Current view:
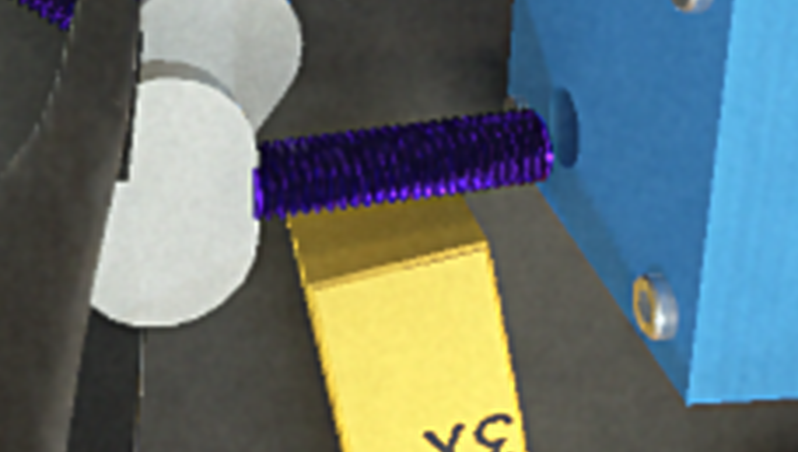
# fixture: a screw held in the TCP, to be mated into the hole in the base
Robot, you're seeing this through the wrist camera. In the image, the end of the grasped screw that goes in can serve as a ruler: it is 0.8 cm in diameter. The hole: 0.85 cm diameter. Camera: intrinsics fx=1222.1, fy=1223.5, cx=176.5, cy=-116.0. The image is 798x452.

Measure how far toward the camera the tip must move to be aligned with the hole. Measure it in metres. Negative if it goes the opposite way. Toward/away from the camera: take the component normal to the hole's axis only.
0.003

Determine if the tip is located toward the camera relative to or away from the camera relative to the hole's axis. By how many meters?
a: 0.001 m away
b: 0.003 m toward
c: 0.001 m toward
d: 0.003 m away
d

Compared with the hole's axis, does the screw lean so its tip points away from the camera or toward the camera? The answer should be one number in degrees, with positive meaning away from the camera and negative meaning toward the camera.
6

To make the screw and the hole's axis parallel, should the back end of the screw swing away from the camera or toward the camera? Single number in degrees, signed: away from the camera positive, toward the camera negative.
6
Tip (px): [536, 144]
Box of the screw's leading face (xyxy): [519, 107, 554, 181]
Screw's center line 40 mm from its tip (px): [162, 193]
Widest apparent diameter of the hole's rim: 83 px
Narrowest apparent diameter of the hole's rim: 29 px
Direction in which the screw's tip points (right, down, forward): [0.98, -0.08, 0.18]
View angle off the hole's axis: 70 deg
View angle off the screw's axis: 65 deg
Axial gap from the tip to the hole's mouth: 0.002 m
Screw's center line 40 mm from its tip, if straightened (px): [156, 162]
